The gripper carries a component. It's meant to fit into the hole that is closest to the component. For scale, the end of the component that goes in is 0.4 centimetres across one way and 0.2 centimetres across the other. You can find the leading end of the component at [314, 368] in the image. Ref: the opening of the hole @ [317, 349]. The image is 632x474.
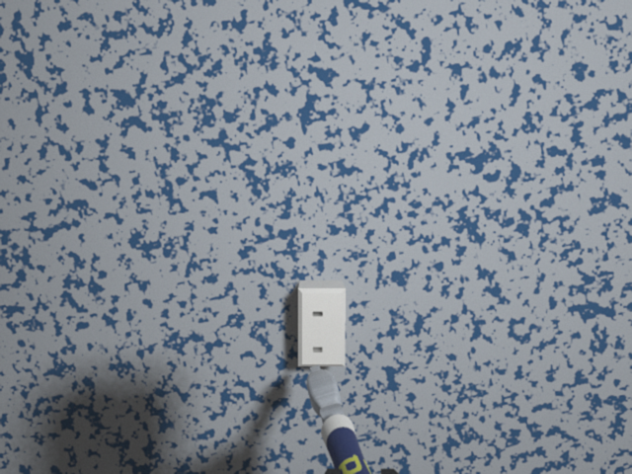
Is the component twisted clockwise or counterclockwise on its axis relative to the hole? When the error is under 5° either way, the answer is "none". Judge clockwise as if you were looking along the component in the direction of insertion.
counterclockwise

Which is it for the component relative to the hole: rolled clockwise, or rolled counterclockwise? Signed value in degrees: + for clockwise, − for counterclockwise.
-14
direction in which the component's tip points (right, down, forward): [-0.13, 0.00, 0.99]

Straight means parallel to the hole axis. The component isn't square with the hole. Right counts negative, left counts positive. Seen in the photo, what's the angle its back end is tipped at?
-7°

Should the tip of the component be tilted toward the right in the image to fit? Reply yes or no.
yes

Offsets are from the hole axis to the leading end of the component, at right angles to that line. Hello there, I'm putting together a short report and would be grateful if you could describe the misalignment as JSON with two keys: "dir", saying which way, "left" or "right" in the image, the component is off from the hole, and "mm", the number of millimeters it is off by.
{"dir": "left", "mm": 1}

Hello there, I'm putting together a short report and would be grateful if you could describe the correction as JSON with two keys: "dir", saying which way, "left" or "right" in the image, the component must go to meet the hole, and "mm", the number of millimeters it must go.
{"dir": "right", "mm": 1}

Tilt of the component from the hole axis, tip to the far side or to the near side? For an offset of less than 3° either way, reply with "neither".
far side

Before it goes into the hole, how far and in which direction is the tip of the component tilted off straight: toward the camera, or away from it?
4° away from the camera
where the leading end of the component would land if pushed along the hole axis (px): [314, 356]

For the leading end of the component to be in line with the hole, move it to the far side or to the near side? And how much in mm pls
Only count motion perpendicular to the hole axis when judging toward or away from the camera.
near side, 3 mm
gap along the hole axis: 13 mm
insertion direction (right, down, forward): [0.00, -0.06, 1.00]
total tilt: 8°
